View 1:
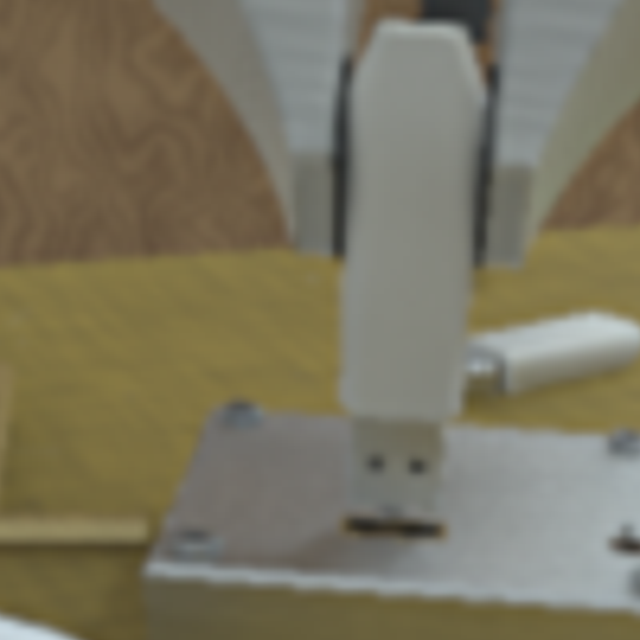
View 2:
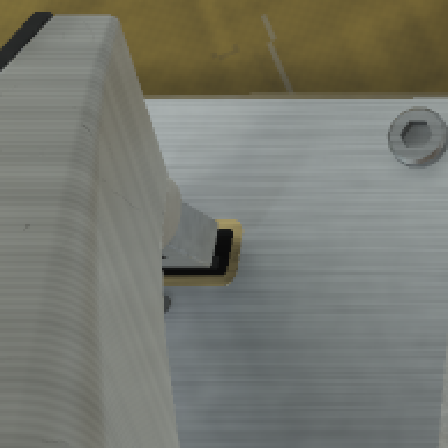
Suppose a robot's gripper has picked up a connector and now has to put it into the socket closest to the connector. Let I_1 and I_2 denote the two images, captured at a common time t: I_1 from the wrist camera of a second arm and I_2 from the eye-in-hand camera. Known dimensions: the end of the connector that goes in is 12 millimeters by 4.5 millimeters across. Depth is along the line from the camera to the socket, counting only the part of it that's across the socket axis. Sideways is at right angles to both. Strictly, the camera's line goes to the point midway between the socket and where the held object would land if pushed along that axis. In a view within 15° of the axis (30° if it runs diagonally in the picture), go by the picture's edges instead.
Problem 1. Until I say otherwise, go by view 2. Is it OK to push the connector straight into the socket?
Yes. It's lined up and straight, so slide it straight in.
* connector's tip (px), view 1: [395, 502]
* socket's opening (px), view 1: [393, 528]
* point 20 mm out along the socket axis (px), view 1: [403, 371]
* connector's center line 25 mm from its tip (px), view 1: [406, 297]
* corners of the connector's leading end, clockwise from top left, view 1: [350, 492], [441, 499], [440, 512], [347, 506]
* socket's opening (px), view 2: [170, 252]
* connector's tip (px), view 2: [156, 244]
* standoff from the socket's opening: 3.5 mm
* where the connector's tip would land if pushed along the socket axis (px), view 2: [170, 251]
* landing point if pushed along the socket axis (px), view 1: [393, 528]
